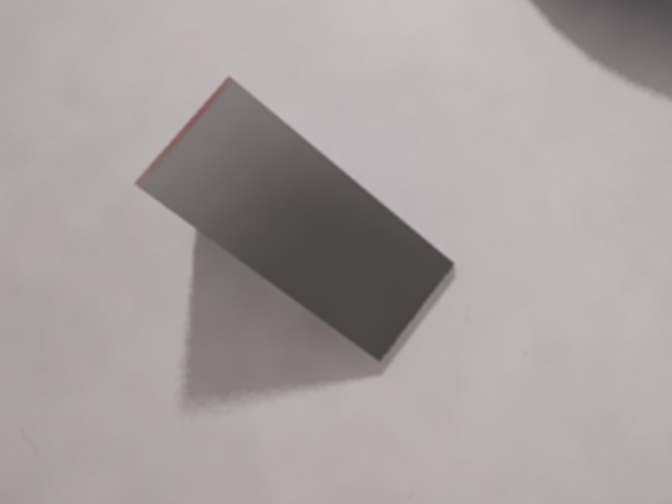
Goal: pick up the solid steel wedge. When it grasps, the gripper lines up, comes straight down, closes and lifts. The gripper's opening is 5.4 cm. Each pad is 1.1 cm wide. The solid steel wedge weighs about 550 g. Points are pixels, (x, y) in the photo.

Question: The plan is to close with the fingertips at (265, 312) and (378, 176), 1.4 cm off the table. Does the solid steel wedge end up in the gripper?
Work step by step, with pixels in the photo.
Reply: Way in: clear.
The fingers overlap it by 1.0 cm from their tips.
Width at the pads: 3.8 cm
Once gripped, the pads press on it head-on.
Weight: about 550 g
Center of mass: (286, 211), 1.5 cm horizontally from the middle of where it's gripped
The pads can hold that.
Answer: Yes.
